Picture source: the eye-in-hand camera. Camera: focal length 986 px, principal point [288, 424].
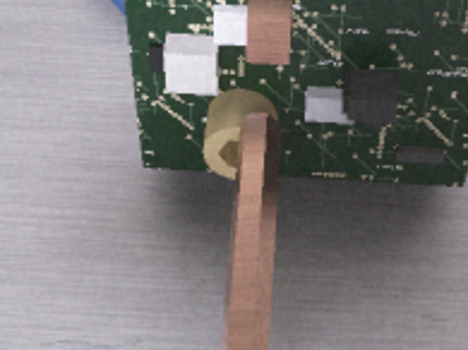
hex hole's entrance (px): [238, 154]
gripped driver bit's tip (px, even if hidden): [260, 126]
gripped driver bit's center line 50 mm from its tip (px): [245, 338]
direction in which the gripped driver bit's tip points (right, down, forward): [0.04, -0.87, 0.50]
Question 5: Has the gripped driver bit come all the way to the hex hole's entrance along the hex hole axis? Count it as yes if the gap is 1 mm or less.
no
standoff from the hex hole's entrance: 3.3 mm
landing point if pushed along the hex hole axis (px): [261, 113]
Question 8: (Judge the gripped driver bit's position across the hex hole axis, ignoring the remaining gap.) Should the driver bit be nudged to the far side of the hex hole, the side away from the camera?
Yes
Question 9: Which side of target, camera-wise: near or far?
Near.
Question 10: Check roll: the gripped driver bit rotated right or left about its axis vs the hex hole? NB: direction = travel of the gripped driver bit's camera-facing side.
left
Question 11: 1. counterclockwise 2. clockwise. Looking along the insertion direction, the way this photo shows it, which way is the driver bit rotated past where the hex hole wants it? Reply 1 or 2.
1
